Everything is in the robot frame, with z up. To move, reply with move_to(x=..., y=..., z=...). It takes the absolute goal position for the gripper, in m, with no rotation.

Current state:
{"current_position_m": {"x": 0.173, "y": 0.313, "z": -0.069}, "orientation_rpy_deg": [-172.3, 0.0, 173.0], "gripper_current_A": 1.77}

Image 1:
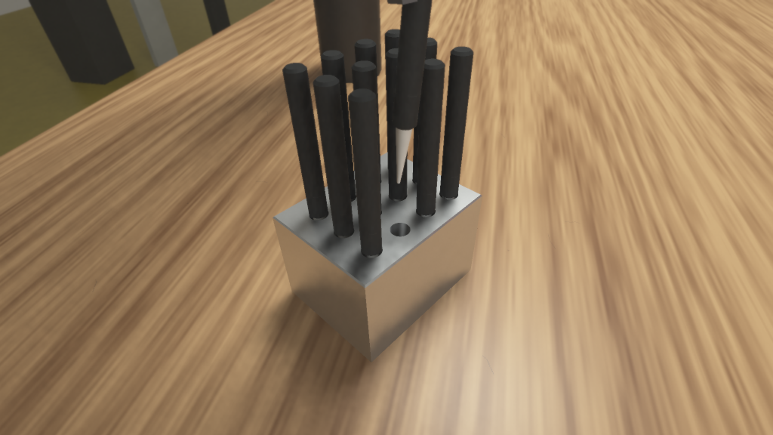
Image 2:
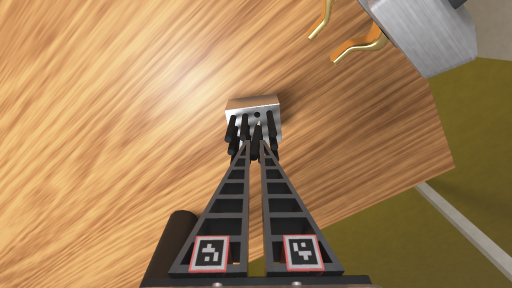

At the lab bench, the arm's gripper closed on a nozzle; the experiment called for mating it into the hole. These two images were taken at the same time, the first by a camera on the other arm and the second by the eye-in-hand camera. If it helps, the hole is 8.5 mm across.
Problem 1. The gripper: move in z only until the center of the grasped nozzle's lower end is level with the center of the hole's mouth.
move_to(x=0.173, y=0.313, z=-0.095)
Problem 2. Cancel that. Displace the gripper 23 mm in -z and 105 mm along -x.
move_to(x=0.068, y=0.313, z=-0.092)
